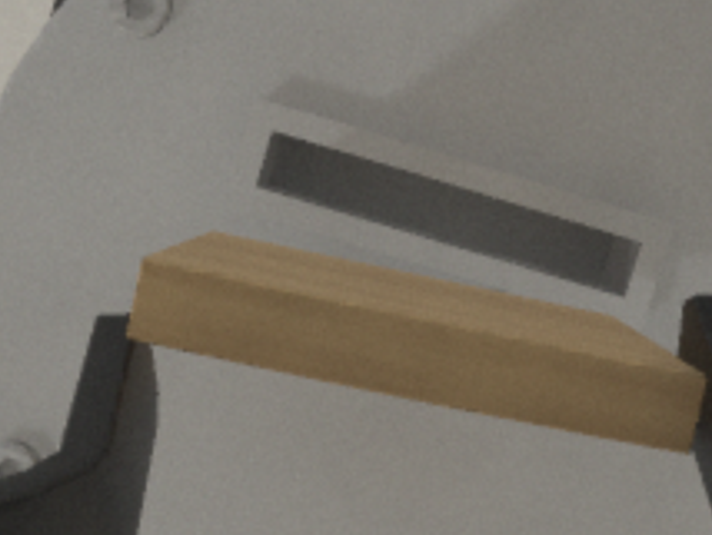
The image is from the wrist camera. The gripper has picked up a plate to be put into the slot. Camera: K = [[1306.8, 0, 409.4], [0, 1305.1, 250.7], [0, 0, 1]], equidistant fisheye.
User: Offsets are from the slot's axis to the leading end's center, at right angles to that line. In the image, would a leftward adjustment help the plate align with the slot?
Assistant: No

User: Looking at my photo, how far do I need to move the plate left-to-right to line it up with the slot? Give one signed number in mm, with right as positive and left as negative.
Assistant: +4.9 mm

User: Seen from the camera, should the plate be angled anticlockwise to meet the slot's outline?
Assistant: No

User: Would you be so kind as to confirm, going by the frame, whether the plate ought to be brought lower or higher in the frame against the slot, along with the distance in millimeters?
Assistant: Higher, 8.6 mm

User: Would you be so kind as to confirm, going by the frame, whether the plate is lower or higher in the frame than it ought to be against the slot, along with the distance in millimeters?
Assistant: Lower, 8.6 mm

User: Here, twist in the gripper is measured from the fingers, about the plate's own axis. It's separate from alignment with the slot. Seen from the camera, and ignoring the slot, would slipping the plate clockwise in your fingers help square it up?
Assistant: No

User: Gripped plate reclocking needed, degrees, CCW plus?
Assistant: +14°

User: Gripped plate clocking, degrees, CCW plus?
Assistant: -14°
